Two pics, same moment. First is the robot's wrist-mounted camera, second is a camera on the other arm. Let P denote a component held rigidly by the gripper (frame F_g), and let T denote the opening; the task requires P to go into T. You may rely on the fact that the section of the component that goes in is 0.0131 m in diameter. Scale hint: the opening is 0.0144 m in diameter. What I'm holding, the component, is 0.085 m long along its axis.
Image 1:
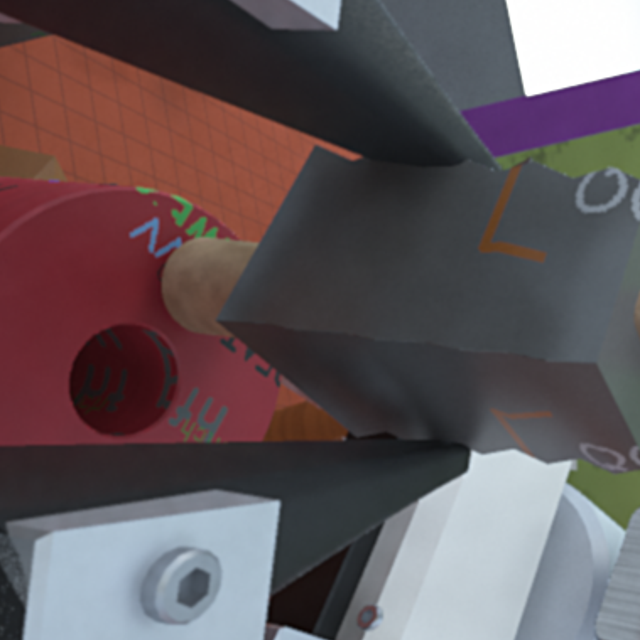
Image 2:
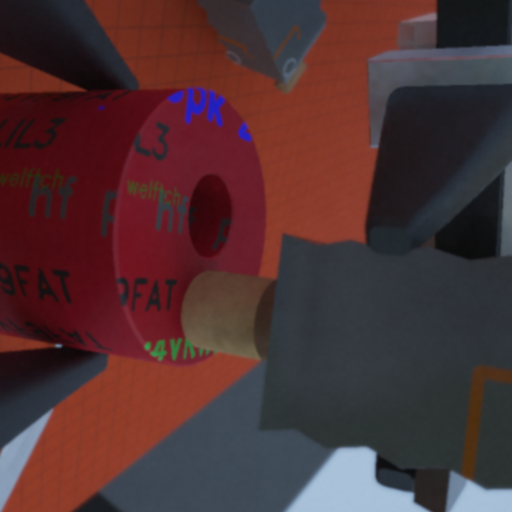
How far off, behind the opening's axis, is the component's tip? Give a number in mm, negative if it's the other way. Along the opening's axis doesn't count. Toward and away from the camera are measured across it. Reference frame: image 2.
-1

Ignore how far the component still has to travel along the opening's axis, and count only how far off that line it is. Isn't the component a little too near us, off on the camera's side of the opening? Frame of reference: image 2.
Yes

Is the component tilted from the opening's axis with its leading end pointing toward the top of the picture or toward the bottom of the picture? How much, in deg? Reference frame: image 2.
Up, 1 deg

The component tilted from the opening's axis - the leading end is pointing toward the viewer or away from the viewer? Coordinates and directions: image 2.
Away
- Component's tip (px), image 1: (201, 285)
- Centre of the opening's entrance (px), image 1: (129, 380)
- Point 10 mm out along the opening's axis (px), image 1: (193, 389)
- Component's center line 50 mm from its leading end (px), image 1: (544, 324)
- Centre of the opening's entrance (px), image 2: (212, 216)
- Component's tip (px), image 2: (203, 308)
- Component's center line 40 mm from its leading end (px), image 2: (441, 347)
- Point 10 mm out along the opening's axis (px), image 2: (265, 219)
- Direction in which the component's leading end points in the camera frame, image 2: [-0.90, -0.10, 0.42]
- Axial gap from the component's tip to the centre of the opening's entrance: 1 mm
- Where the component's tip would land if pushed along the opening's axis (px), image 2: (199, 307)
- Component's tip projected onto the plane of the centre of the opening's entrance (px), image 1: (196, 284)
